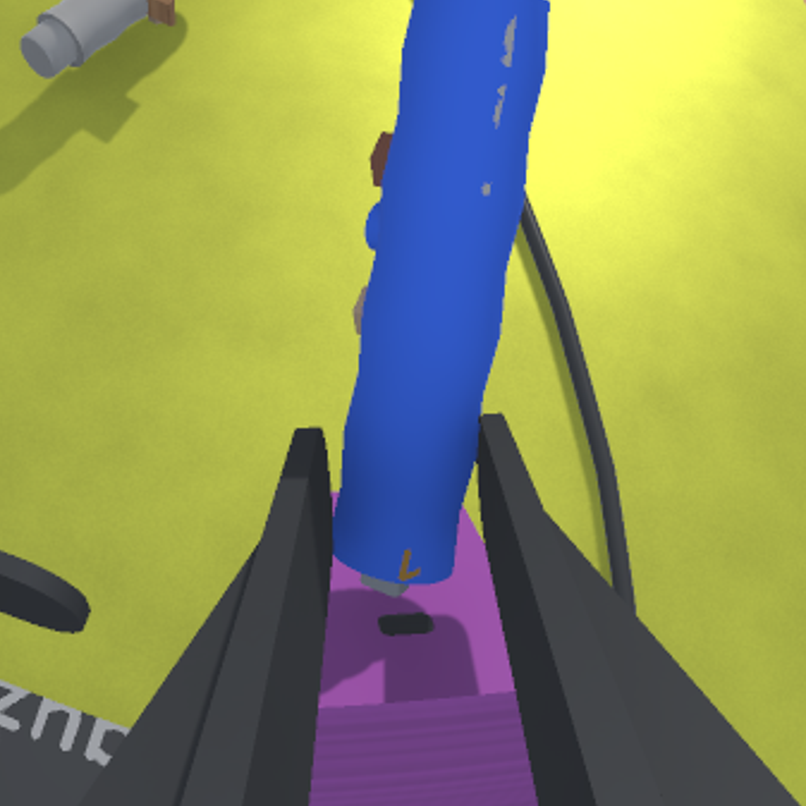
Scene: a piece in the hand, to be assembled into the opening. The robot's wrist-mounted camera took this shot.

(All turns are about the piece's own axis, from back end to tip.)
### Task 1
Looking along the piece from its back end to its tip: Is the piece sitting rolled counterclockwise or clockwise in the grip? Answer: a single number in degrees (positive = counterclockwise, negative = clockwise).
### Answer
-29.6
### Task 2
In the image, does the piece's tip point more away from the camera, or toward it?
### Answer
away
